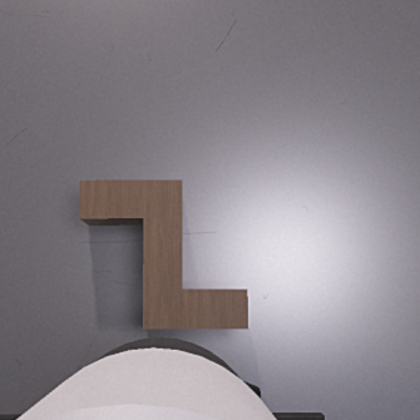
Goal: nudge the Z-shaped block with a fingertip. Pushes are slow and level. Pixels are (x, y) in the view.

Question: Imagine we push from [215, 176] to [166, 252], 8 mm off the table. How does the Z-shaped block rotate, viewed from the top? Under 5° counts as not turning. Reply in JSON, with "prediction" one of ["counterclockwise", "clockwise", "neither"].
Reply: {"prediction": "counterclockwise"}
